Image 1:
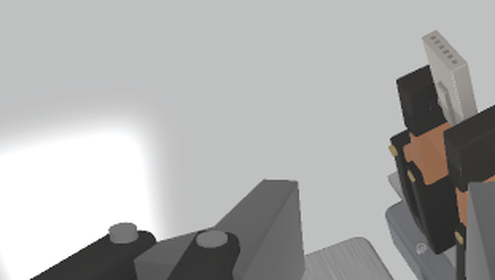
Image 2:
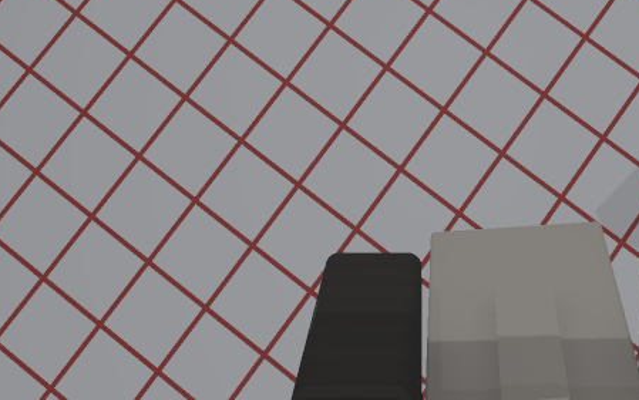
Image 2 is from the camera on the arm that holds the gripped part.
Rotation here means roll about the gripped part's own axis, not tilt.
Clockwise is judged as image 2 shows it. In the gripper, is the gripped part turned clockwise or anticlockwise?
anticlockwise

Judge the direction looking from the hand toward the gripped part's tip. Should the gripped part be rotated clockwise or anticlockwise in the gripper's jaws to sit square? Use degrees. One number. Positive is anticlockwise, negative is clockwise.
-4

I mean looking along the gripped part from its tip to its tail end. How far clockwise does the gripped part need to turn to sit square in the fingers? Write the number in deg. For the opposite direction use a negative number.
-4

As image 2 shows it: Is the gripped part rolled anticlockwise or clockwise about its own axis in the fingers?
anticlockwise
